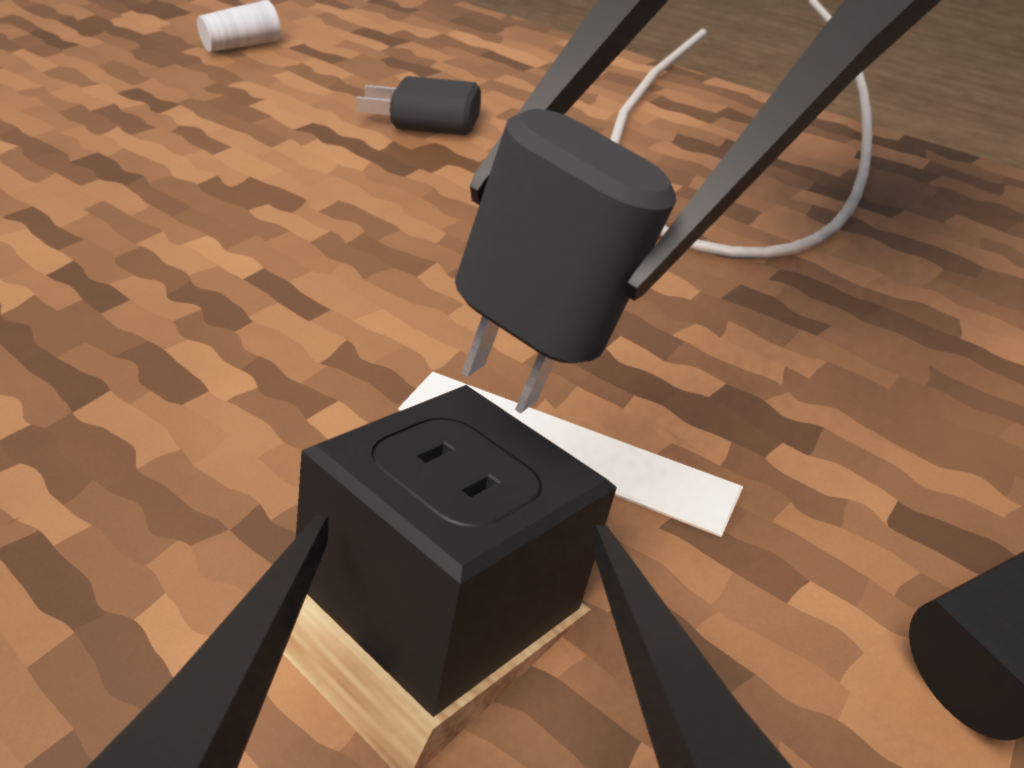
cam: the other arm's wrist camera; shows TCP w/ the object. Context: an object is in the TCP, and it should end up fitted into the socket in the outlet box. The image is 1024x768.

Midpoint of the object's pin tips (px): (499, 388)
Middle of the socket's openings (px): (457, 467)
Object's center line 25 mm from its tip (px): (541, 282)
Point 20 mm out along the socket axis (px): (472, 381)
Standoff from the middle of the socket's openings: 15.9 mm
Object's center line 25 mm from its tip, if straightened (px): (523, 270)
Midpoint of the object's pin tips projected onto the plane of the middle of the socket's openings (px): (485, 454)

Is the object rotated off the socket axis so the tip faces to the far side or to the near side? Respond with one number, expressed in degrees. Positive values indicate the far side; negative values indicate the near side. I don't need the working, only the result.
6.6

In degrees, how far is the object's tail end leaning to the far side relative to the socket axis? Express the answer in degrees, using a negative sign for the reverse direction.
-6.6

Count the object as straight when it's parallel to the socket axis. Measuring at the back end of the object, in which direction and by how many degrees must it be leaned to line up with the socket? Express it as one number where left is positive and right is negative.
+8.2°

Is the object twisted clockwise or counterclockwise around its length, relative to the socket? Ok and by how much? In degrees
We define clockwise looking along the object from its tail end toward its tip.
11.8 degrees counterclockwise

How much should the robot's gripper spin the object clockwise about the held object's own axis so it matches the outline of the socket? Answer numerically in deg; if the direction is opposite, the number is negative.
11.8

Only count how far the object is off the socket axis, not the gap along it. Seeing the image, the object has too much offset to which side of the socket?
The right

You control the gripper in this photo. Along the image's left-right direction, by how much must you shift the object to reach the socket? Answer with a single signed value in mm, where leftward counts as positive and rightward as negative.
+5.0 mm

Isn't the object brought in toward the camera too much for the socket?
No

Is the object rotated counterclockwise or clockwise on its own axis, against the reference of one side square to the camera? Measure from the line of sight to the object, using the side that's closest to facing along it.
Clockwise
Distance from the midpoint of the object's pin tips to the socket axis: 8.0 mm
